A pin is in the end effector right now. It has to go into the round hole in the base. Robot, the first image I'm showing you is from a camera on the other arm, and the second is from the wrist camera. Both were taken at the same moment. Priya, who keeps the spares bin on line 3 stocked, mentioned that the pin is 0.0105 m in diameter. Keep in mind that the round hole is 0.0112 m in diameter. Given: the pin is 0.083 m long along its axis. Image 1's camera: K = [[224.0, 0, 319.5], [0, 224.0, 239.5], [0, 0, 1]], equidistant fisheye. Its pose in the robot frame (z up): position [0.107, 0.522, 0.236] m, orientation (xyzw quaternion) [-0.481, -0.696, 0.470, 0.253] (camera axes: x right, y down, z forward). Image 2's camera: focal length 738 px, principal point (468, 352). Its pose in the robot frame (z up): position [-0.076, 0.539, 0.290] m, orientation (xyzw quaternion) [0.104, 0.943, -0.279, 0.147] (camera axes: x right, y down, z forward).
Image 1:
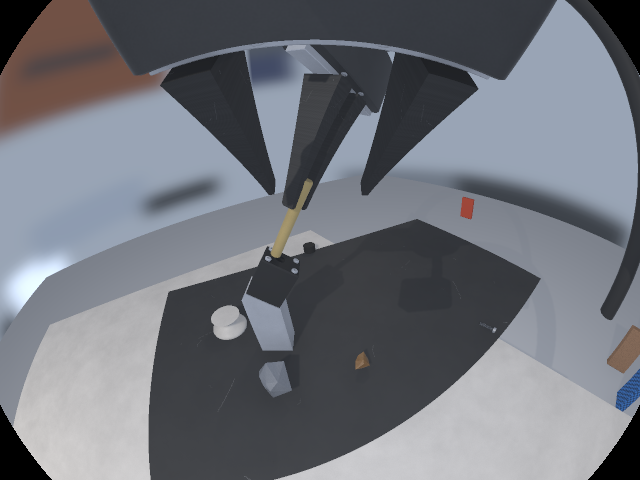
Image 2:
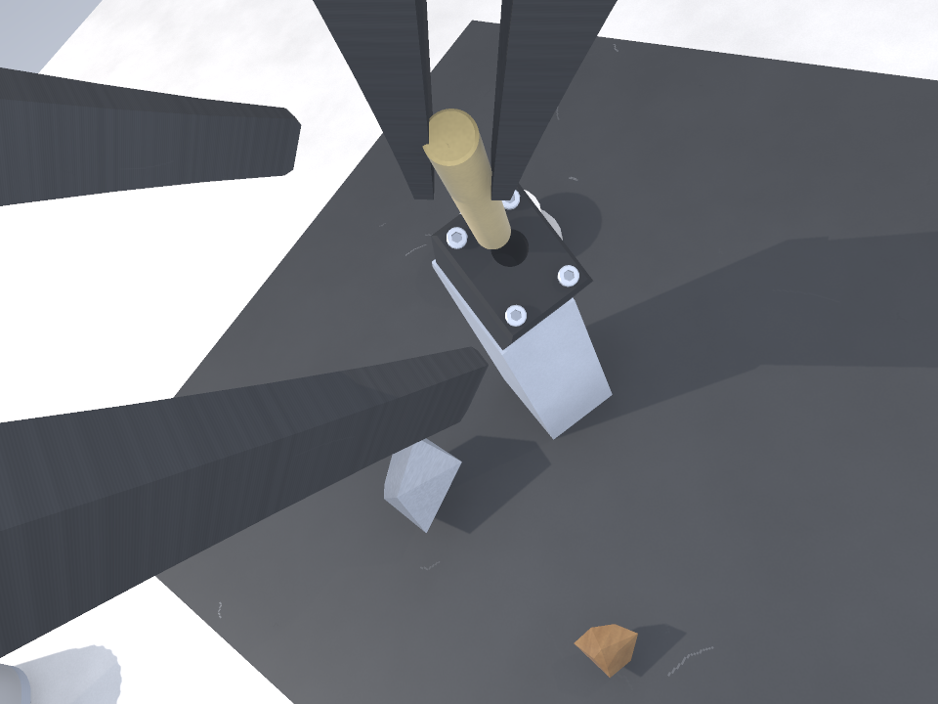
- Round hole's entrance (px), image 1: (280, 258)
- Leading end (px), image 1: (275, 254)
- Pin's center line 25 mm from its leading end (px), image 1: (283, 234)
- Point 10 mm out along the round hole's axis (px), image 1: (284, 251)
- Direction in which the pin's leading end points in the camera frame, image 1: [-0.41, 0.77, 0.48]
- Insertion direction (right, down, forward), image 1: [-0.49, 0.79, 0.37]
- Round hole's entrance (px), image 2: (509, 247)
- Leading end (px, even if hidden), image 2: (493, 232)
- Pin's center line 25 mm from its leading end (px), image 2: (483, 211)
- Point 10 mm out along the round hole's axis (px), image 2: (512, 241)
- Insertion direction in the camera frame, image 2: [-0.01, 0.05, 1.00]
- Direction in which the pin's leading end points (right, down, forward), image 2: [0.13, 0.05, 0.99]
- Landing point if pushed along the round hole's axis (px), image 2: (492, 234)
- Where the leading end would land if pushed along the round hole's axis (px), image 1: (274, 256)
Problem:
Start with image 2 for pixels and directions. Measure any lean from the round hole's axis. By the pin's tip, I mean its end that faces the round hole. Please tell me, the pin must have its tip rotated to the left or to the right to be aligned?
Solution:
To the left.
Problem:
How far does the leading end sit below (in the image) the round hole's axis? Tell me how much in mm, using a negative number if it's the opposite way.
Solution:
-4
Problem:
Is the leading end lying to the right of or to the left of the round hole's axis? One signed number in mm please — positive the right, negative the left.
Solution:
-5
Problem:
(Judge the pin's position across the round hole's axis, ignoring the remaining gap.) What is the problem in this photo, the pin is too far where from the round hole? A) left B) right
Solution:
A
